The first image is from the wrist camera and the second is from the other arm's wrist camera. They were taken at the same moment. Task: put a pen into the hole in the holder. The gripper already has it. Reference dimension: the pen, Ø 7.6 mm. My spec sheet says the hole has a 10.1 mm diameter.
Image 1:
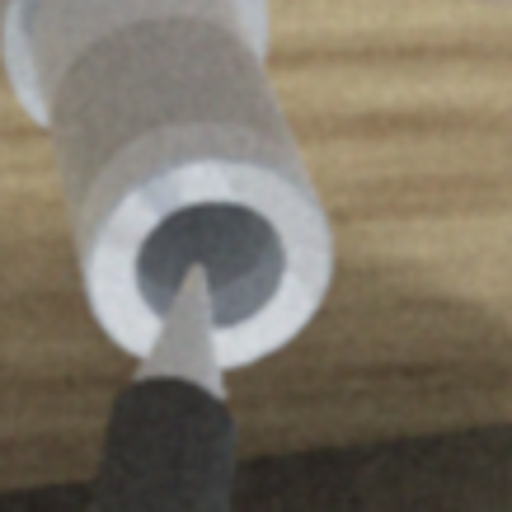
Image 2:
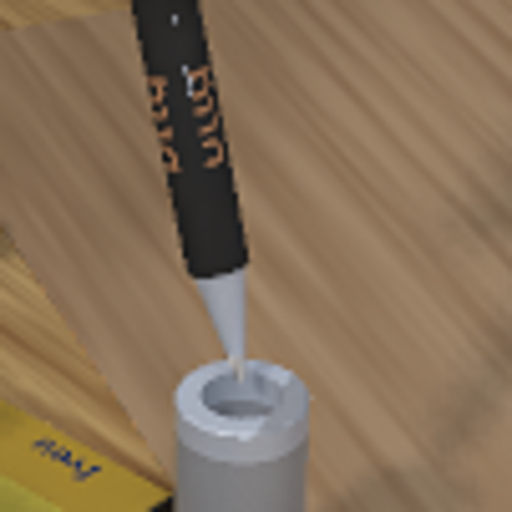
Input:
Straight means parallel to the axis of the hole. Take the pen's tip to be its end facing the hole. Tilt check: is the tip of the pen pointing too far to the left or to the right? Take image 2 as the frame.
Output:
right
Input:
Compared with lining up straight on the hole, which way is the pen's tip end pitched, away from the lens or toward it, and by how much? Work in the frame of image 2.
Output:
Toward the lens, 12°
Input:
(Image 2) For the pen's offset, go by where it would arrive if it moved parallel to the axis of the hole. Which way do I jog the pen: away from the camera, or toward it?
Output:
toward
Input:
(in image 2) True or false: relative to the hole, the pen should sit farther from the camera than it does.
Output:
False
